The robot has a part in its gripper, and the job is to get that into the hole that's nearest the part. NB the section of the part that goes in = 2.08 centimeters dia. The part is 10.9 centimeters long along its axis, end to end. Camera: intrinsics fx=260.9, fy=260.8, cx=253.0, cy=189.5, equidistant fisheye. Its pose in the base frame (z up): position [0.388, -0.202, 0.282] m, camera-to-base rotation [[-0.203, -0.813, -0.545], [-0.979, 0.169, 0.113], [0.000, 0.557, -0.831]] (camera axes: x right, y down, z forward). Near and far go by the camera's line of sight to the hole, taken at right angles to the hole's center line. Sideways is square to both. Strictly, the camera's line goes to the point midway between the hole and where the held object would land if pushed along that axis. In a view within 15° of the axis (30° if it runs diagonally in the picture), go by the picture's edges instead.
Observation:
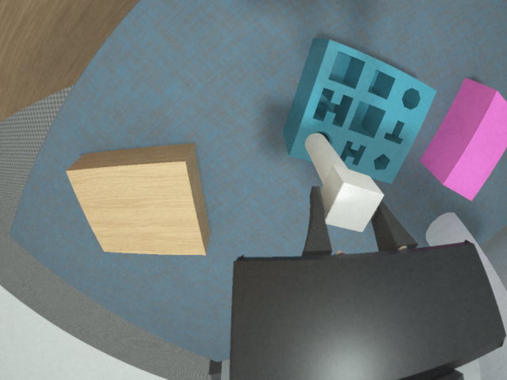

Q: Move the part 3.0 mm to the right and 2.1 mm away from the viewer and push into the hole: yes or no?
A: No. Swing the part's rear end 4° away from the viewer, pivoting on its tip. Then make that move, and slide it straight in.

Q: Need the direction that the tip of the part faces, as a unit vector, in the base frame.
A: [-0.07, 0.01, -1.00]

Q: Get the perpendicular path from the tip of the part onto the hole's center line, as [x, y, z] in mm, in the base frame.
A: [-1.0, -3.5, 0.0]

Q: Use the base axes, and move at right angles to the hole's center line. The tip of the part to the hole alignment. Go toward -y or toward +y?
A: -y

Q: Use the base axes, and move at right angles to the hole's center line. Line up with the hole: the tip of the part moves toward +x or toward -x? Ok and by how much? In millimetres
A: -x, 1.0 mm

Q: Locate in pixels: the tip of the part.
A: (315, 143)

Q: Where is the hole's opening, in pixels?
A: (319, 143)

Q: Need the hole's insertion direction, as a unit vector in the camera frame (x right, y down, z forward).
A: [0.00, -0.56, 0.83]

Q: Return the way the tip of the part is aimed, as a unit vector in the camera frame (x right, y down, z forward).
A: [0.01, -0.50, 0.87]

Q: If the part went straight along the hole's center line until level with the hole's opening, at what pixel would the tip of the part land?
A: (315, 143)

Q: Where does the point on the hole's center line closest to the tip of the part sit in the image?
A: (319, 144)

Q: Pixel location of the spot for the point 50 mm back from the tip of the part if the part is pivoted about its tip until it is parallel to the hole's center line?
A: (329, 170)
